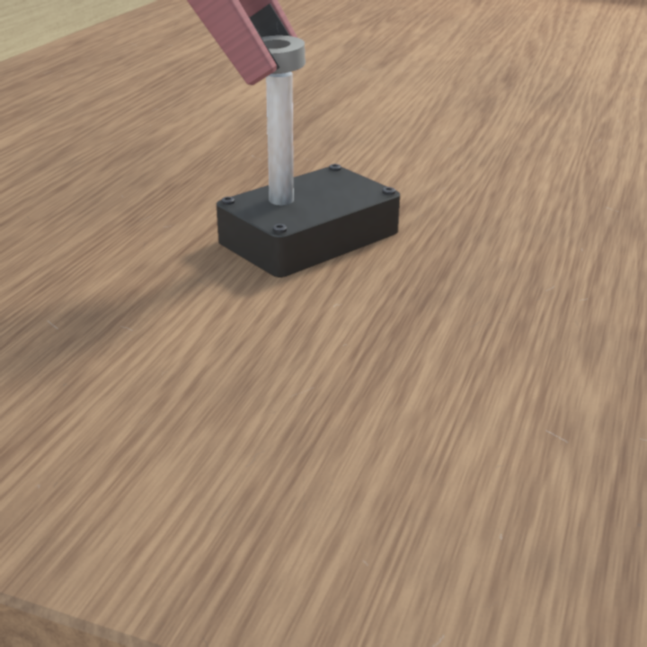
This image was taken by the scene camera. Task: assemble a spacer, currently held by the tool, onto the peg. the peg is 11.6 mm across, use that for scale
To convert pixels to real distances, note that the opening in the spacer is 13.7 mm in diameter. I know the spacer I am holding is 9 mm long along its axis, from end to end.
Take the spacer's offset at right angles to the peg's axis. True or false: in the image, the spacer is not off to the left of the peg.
False
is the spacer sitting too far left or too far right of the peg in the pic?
too far left
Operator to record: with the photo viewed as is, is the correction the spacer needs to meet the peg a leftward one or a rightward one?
Rightward
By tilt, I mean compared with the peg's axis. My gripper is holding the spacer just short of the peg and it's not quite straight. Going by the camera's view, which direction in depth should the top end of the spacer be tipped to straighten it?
Away from the camera
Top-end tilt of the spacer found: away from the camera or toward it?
The top end is tilted 2° toward the camera.
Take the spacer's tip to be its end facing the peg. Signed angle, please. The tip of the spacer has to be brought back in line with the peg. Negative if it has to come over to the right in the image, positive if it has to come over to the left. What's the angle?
2°
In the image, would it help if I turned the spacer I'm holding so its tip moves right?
No
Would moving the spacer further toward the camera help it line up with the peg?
No
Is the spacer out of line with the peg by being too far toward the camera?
Yes
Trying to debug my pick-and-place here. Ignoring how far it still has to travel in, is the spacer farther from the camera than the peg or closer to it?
Closer
